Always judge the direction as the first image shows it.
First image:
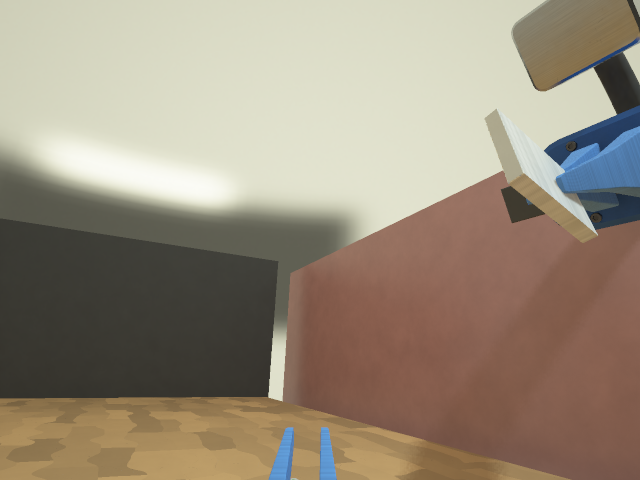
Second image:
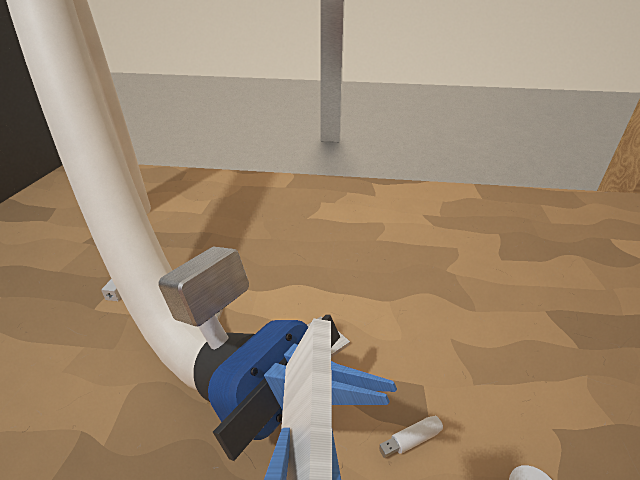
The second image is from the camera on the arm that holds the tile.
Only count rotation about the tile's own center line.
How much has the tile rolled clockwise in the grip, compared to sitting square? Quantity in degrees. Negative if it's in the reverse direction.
-18
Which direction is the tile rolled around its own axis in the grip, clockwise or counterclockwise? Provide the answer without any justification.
Counterclockwise
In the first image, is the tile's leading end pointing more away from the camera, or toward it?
Toward
